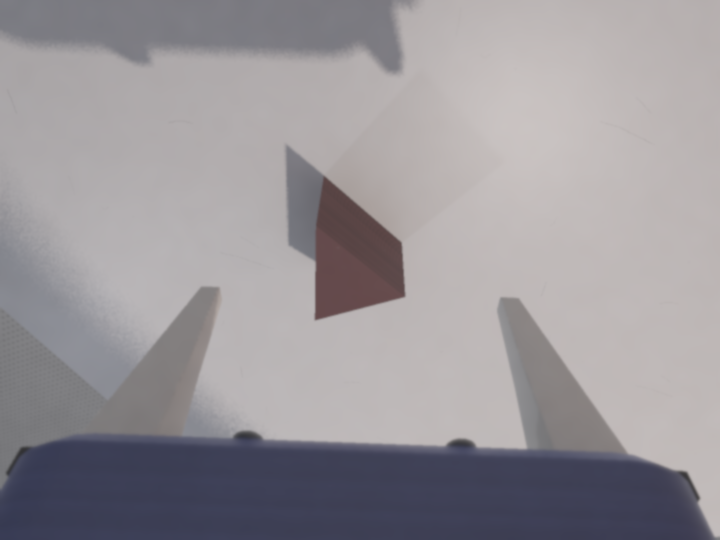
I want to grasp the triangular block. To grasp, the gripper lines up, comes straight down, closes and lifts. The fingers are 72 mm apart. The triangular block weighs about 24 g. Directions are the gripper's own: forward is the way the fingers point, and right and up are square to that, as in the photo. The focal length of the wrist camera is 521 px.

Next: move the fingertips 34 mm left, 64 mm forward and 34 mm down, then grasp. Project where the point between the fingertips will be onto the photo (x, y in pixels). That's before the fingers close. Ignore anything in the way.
[276, 250]

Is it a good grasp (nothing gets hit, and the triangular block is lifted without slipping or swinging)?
No
